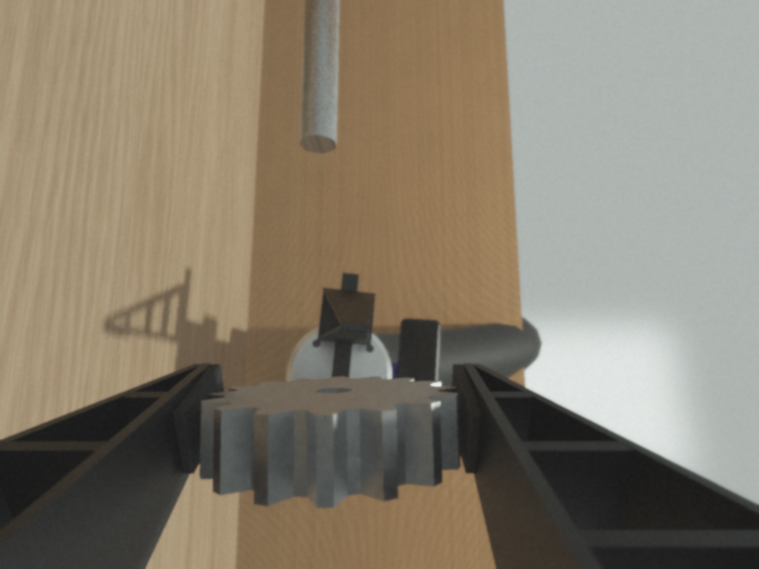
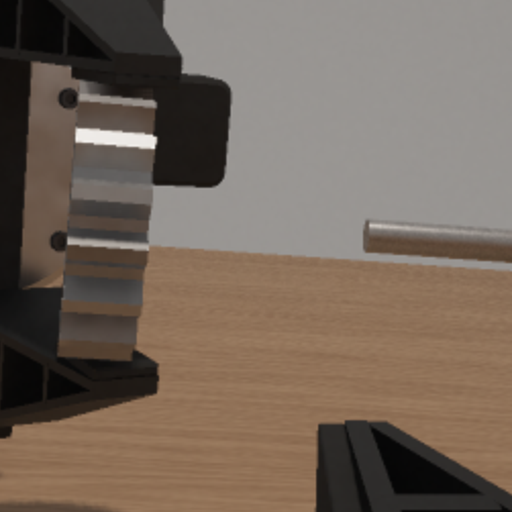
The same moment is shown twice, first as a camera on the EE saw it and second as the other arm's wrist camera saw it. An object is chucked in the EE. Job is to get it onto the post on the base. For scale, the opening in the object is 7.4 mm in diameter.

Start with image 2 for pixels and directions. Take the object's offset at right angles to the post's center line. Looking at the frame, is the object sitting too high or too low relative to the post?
Too low
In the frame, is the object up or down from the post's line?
It's down from the line in the frame.
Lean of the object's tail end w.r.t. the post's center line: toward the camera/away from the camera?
toward
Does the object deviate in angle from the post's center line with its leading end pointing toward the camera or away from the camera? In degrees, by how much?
away, 5 deg
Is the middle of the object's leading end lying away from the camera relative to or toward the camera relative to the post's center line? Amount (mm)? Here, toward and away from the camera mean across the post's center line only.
toward, 17 mm
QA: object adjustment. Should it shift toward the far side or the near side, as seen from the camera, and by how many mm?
Far side, 17 mm
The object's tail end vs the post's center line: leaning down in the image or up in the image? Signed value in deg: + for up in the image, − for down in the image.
0
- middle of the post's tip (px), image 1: (318, 144)
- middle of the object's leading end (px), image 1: (333, 390)
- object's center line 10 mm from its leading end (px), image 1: (334, 442)
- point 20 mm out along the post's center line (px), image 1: (315, 252)
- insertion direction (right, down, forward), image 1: [0.00, -0.98, 0.18]
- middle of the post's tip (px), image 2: (366, 235)
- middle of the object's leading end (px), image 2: (140, 223)
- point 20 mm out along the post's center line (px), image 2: (265, 228)
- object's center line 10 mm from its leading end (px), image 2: (84, 219)
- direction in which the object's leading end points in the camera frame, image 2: [0.99, 0.08, 0.15]
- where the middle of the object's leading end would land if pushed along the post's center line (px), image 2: (382, 241)
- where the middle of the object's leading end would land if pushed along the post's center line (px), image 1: (337, 183)
